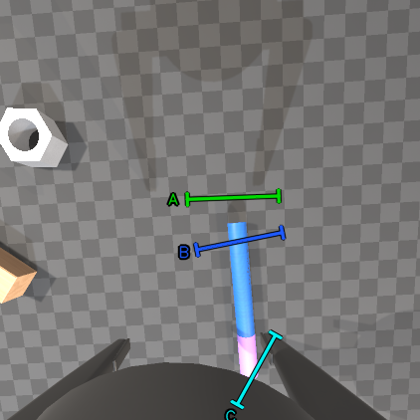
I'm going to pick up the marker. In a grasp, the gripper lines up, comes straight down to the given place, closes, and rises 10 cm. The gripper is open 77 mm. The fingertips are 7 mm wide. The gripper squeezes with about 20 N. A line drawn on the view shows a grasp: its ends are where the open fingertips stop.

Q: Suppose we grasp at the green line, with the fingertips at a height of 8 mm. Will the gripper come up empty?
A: Yes.
